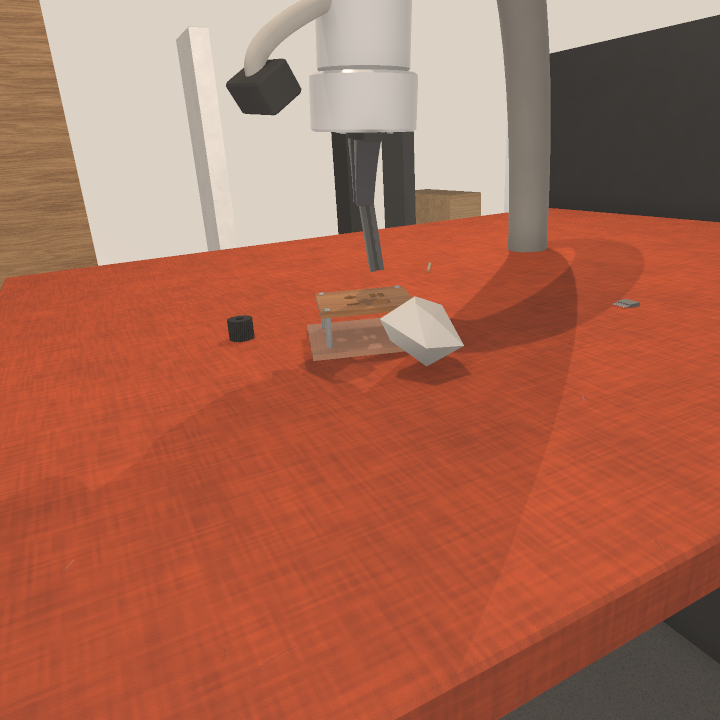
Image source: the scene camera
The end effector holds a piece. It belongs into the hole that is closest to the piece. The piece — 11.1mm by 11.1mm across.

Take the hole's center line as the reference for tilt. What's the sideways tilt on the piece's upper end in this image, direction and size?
Left, 6°
